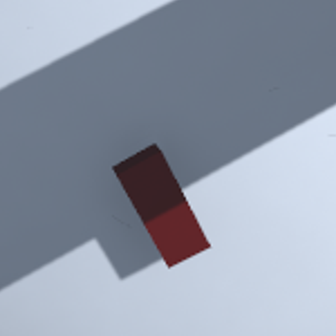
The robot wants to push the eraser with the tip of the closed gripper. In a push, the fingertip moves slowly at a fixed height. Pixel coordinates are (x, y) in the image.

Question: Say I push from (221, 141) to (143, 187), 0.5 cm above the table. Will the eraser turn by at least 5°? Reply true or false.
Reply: true
